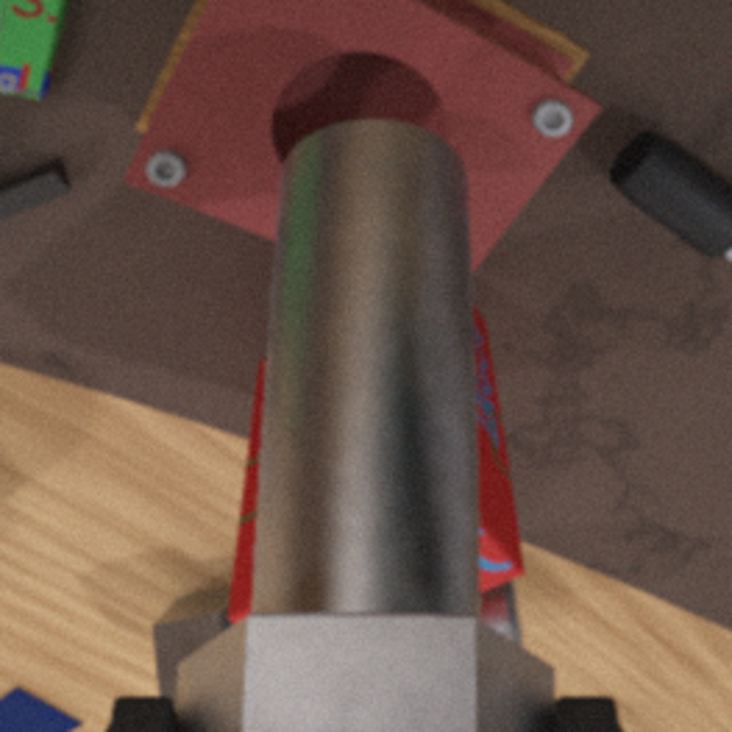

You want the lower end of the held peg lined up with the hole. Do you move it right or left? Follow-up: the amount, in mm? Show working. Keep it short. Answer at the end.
Tip at (374, 172), hole at (358, 129)
Gap along the axis ≈ 14.2 mm
Pushed straight in, it lands at (373, 137)
Its miss has a component of 15.0 px right
Scale that way ≈ 6.64 px/mm
Offset = 15.0 / 6.64 = 2.3 mm
So: left, 2.3 mm

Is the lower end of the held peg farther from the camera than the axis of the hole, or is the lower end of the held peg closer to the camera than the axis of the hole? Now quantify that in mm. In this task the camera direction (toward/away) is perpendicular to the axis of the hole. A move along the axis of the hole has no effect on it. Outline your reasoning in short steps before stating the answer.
Tip at (374, 172), hole at (358, 129)
Gap along the axis ≈ 14.2 mm
Pushed straight in, it lands at (373, 137)
Its miss has a component of 7.8 px farther from the camera
Scale that way ≈ 5.74 px/mm
Offset = 7.8 / 5.74 = 1.4 mm
So: farther, 1.4 mm

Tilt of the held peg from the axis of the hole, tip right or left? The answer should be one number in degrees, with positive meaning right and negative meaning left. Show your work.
Tip at (374, 172)
50 mm back along its center line: (369, 480)
If it were straight, that would be at (378, 364)
The difference has a component of 8.8 px left
At about 9.11 px/mm, that's 8.8 / 9.11 = 1.0 mm
Its tail end leans asin(1.0 / 50) = 1° that way, so its tip points right
So: 1

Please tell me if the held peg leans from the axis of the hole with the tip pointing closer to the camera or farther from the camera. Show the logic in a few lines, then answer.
Tip at (374, 172)
50 mm back along its center line: (369, 480)
If it were straight, that would be at (378, 364)
The difference has a component of 138.1 px farther from the camera
At about 6.98 px/mm, that's 138.1 / 6.98 = 19.8 mm
Its tail end leans asin(19.8 / 50) = 23° that way, so its tip points closer to the camera
So: closer

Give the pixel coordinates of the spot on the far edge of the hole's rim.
(359, 203)

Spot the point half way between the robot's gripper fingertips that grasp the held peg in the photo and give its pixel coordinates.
(364, 711)

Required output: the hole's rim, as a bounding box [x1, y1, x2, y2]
[271, 51, 446, 203]

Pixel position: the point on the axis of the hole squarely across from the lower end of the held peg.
(358, 164)
